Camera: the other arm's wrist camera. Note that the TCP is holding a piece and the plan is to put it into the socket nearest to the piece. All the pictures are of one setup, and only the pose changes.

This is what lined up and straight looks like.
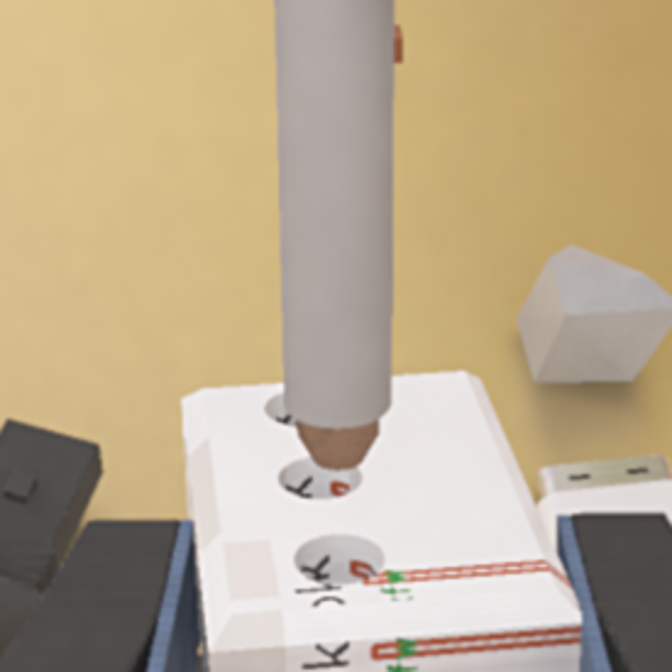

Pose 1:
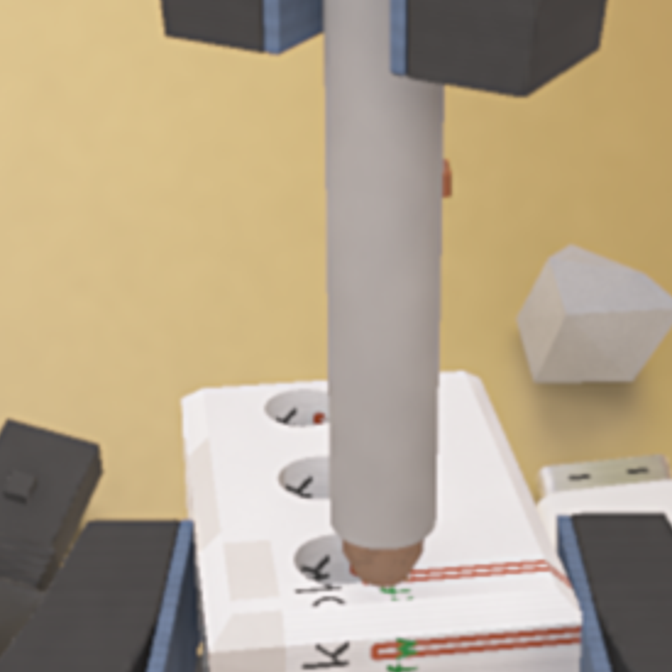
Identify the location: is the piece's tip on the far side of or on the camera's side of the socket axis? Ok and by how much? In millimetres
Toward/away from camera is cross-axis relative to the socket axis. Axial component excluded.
camera's side, 2.4 mm

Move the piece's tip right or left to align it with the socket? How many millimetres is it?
left, 3.8 mm

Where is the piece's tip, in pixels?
(382, 572)

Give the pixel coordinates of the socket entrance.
(339, 558)

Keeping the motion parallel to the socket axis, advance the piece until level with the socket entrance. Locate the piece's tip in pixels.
(382, 574)

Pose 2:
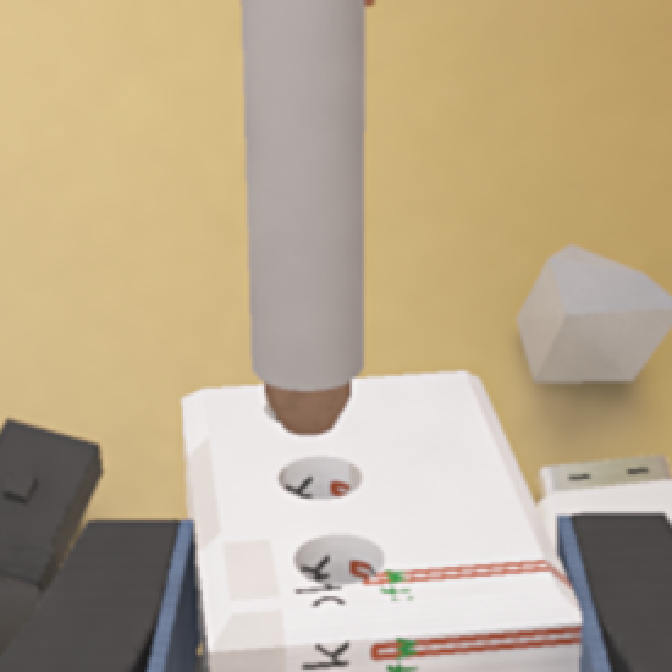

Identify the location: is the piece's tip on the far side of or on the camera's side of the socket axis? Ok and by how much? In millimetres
camera's side, 3.7 mm

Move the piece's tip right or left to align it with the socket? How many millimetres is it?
right, 2.5 mm

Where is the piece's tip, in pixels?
(308, 423)

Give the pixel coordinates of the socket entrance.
(339, 558)

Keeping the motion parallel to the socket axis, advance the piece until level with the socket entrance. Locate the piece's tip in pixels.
(311, 583)

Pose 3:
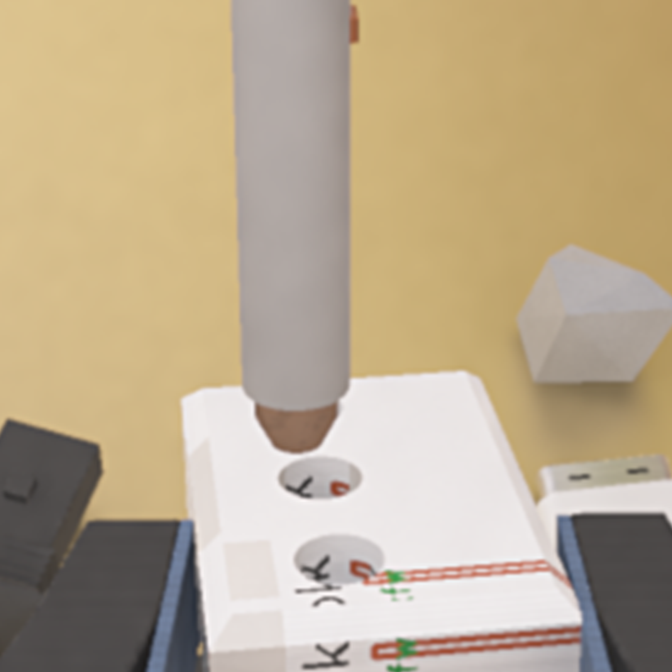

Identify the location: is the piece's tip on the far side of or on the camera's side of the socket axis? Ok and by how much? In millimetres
far side, 0.5 mm

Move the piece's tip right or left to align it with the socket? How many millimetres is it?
right, 3.5 mm

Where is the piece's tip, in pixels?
(297, 441)

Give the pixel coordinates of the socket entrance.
(339, 558)

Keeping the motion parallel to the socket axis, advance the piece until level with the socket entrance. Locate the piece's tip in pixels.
(299, 556)

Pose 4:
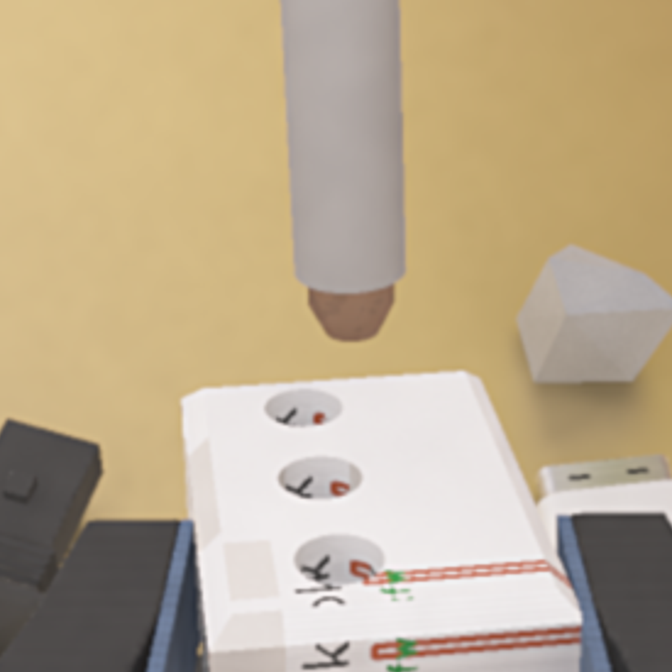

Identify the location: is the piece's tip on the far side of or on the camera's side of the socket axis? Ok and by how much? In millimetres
far side, 0.4 mm

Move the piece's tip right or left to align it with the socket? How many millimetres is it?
left, 1.3 mm

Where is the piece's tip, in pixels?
(352, 330)

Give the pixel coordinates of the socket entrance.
(339, 558)

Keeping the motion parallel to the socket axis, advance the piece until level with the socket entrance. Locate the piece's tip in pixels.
(353, 556)

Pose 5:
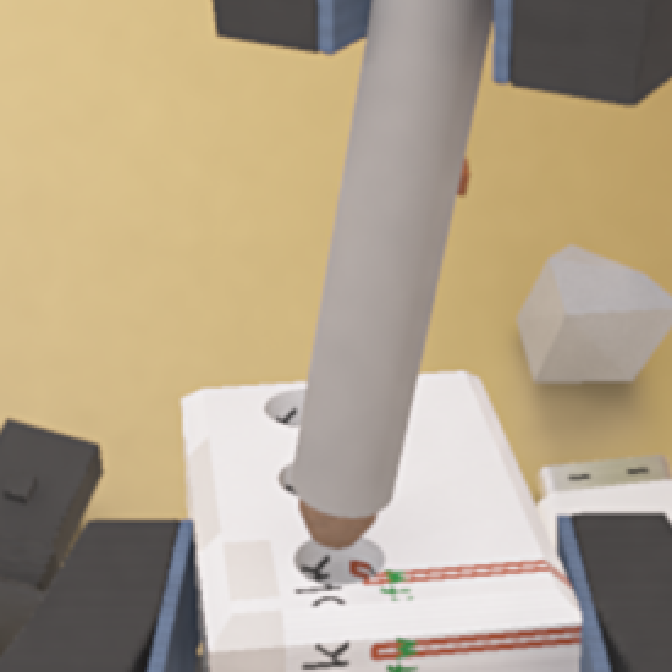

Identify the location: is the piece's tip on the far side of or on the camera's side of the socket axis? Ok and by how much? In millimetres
far side, 2.5 mm

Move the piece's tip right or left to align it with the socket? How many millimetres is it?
right, 0.5 mm

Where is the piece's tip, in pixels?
(333, 533)

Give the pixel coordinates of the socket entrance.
(339, 558)

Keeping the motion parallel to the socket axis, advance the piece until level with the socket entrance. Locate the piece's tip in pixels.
(333, 543)
